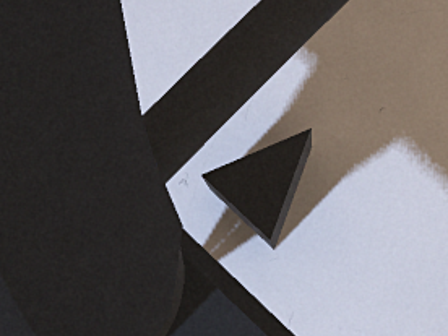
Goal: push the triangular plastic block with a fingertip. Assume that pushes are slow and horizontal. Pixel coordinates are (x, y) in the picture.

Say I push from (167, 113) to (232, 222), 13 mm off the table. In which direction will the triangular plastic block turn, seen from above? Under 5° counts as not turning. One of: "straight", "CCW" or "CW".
CCW
